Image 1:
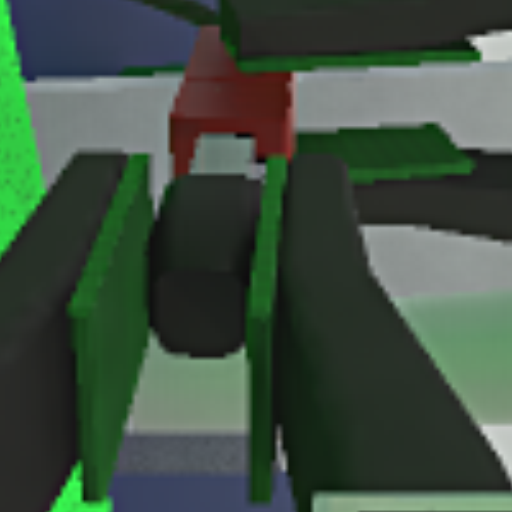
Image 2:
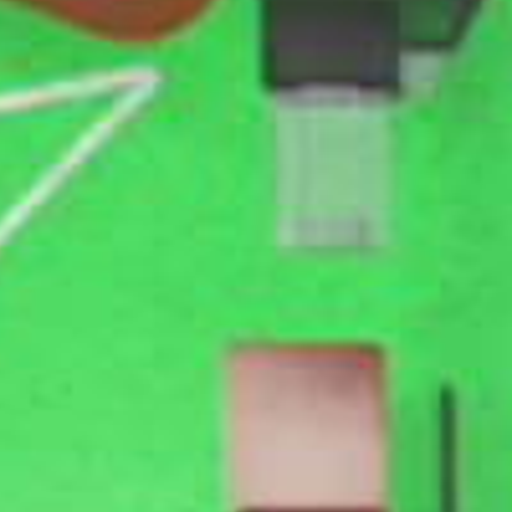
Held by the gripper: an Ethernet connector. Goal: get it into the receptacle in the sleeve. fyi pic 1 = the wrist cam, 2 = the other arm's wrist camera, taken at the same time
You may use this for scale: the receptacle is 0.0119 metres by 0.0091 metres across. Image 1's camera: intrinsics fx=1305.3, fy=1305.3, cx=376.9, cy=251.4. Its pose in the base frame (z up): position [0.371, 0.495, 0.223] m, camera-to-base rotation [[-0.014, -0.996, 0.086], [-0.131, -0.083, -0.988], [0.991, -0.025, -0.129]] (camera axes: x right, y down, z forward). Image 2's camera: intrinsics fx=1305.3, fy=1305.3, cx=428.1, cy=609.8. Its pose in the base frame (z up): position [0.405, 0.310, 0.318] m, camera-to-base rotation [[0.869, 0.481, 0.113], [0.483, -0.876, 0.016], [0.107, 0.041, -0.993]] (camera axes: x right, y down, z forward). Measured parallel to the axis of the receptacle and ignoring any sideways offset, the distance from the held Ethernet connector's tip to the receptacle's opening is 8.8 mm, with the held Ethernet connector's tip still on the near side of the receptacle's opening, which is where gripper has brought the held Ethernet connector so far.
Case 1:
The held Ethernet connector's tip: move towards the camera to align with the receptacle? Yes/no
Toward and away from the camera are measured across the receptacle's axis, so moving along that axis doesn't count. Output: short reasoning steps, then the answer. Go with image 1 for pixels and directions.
Image 1: tip at (227, 180), receptacle at (228, 175)
Image 2: tip at (333, 253), receptacle at (308, 343)
Let g be the gap along the axis, d the offset away from image 1's camera, and s the offset to the right in image 1
s ≈ 0.0 mm
In image 1 it looks 0.6 mm out along the axis: 0.37 g + 0.93 d = 0.6
In image 2 it looks 8.8 mm out along the axis: 1.0 g - 0.01 d + 0.02 s = 8.8
Solving: g = 8.8 mm, d = -2.8 mm
Final answer: No
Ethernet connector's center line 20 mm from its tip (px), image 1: (213, 247)
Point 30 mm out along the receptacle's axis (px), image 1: (208, 274)
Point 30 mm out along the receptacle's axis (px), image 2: (303, 31)
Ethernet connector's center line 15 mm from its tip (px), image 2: (332, 96)
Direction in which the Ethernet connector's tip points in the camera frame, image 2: [0.00, 0.98, 0.18]
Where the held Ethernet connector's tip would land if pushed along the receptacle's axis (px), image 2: (334, 342)
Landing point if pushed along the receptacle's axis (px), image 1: (232, 155)

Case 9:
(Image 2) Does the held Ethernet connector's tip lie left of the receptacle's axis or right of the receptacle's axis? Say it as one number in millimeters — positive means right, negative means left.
+2.7
